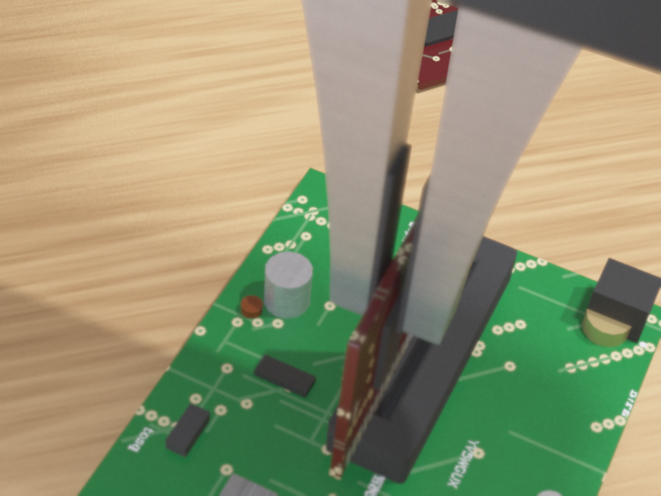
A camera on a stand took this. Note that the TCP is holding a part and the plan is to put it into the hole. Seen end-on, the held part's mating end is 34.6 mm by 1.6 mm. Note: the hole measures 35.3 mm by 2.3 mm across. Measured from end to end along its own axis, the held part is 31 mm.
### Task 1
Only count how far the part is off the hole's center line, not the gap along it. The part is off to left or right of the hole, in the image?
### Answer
Left

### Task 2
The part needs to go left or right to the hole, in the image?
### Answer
Right

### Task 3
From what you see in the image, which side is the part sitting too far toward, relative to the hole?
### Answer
The left

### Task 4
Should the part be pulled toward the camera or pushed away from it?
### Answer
pushed

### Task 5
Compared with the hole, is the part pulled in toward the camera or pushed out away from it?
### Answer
Pulled in

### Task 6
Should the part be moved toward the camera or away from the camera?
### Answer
away from the camera

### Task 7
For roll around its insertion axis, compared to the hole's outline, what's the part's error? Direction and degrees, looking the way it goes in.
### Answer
Counterclockwise 2°

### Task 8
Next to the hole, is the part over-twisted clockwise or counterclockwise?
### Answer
counterclockwise

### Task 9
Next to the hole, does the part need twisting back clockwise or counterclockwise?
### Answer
clockwise
